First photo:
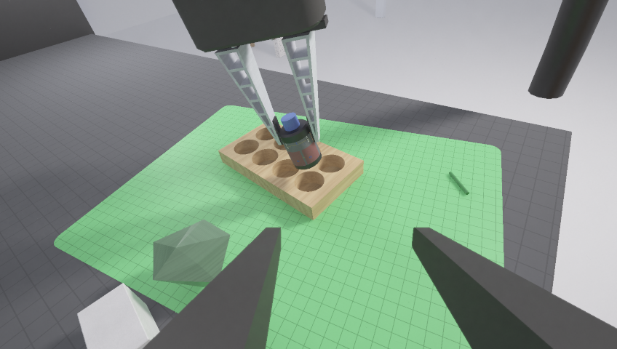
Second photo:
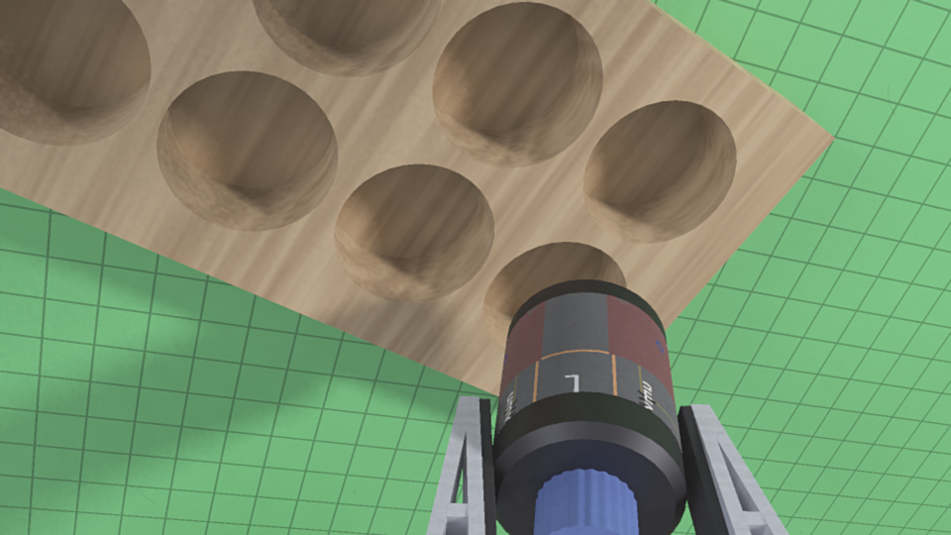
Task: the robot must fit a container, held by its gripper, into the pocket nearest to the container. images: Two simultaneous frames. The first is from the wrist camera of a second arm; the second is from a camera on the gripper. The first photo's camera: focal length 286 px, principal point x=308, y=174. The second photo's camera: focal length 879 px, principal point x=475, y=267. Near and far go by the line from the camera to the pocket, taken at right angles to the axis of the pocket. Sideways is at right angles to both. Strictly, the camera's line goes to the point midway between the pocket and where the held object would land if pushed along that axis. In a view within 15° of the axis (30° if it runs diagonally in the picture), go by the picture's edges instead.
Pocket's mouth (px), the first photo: x=309, y=181
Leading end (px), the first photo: x=308, y=161
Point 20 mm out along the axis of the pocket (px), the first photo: x=307, y=168
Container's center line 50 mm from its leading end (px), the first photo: x=291, y=124
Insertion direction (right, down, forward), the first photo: [0.10, 0.74, 0.66]
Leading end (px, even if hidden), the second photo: x=585, y=341
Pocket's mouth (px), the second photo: x=555, y=305
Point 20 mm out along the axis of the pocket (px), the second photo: x=577, y=356
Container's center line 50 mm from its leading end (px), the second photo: x=586, y=518
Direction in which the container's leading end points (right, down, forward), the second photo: [0.11, -0.51, 0.85]
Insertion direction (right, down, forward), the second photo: [-0.16, -0.54, 0.83]
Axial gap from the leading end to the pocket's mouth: 24 mm
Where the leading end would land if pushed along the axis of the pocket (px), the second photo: x=558, y=279
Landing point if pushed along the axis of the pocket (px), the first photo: x=310, y=176

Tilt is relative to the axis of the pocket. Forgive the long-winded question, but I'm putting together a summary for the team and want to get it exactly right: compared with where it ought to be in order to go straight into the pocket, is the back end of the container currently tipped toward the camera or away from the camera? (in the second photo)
Toward

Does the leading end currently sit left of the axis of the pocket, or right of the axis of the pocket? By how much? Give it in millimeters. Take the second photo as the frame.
Right, 3 mm

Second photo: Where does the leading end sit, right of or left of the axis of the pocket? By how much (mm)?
Right, 3 mm

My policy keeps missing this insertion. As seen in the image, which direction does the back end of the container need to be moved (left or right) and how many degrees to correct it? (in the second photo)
Right, 13.7 degrees

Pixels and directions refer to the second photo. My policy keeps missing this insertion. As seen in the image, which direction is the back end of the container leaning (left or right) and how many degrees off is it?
Left, 13.7 degrees

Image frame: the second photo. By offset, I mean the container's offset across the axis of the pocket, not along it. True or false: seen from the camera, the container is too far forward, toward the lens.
True

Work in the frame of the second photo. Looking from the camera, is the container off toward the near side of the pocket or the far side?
Near side

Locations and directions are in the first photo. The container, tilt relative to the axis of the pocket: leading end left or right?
Right

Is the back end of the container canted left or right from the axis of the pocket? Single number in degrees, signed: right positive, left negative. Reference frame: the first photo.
-14.7

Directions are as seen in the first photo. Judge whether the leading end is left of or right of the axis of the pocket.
Right

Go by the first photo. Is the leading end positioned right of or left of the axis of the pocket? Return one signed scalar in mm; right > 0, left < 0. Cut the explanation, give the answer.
2
